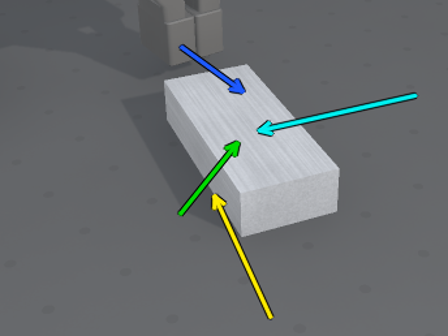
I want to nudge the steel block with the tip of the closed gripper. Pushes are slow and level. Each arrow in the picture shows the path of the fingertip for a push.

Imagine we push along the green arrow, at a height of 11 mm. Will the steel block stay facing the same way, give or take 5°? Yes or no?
No
